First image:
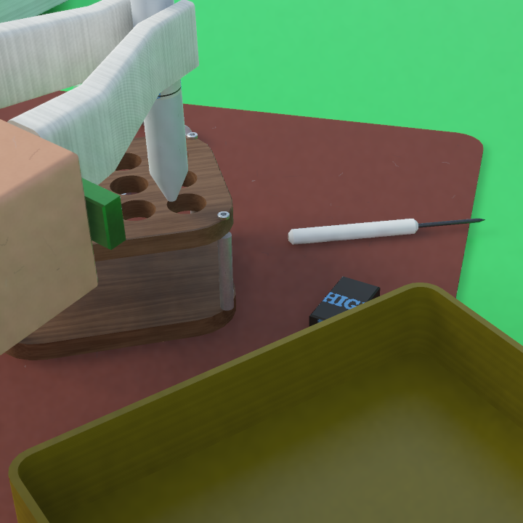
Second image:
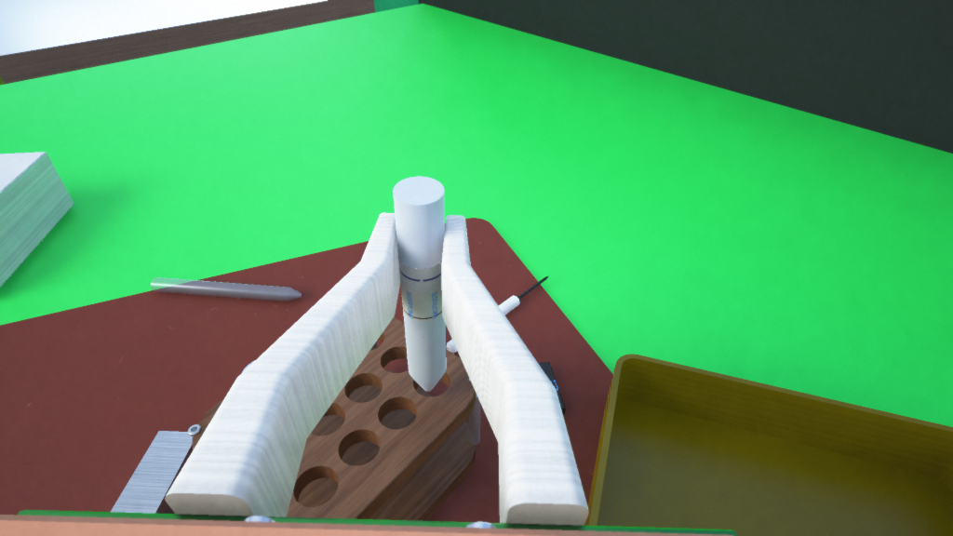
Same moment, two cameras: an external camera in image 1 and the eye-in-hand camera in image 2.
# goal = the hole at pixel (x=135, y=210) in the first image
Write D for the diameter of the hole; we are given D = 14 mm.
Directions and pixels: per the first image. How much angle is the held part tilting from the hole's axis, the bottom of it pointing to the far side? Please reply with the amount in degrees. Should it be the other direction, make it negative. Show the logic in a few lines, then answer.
If it were straight, the held part would be seen about 59° from end-on
It's seen about 56° from end-on
Its upper end leans 59 - 56 = 3° to the near side, so its bottom points to the far side
Answer: 3

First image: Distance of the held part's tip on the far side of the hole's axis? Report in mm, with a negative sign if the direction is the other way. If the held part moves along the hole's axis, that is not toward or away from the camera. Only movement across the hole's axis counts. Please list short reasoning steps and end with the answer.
The first image: bottom at (171, 198), hole at (135, 210)
The second image: bottom at (428, 387), hole at (397, 412)
Let g be the gap along the axis, d the offset away from the first image's camera, and s the offset to the right in the first image
s ≈ 12.7 mm
In the first image it looks 2.9 mm out along the axis: 0.85 g + 0.52 d - 0.01 s = 2.9
In the second image it looks 12.1 mm across the axis (right is positive): -0.53 d + 0.85 s = 12.1
Solving: g = 5.1 mm, d = -2.5 mm
Answer: -2.5

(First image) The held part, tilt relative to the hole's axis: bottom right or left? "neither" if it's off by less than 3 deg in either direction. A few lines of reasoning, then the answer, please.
Bottom at (171, 198)
50 mm back along its center line: (159, 69)
If it were straight, that would be at (162, 65)
The difference has a component of 4.0 px left
At about 3.14 px/mm, that's 4.0 / 3.14 = 1.3 mm
Its upper end leans asin(1.3 / 50) = 1° that way, so its bottom points right
Answer: neither

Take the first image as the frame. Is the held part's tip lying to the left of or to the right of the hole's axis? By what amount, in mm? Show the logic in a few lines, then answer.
Bottom at (171, 198), hole at (135, 210)
Gap along the axis ≈ 4.9 mm
Pushed straight in, it lands at (172, 211)
Its miss has a component of 36.6 px right
Scale that way ≈ 2.87 px/mm
Offset = 36.6 / 2.87 = 12.8 mm
Answer: 12.8 mm right
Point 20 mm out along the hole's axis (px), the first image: (131, 160)
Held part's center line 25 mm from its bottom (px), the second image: (426, 343)
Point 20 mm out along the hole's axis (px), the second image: (392, 375)
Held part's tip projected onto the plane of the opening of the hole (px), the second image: (428, 396)
